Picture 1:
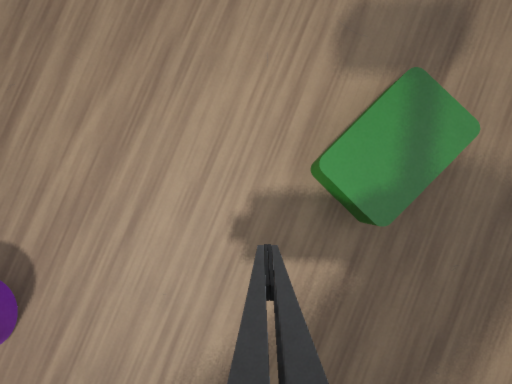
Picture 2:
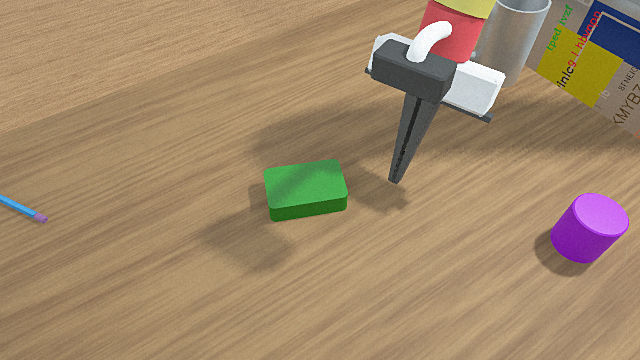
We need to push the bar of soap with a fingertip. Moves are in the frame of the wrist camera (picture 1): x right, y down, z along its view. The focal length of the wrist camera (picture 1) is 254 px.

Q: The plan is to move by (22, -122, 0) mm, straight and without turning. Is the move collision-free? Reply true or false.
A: true

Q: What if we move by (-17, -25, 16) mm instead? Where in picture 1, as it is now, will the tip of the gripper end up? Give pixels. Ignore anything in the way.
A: (240, 208)

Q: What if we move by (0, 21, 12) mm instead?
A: (266, 278)

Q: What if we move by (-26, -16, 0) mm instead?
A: (224, 224)

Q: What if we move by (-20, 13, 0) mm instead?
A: (234, 272)
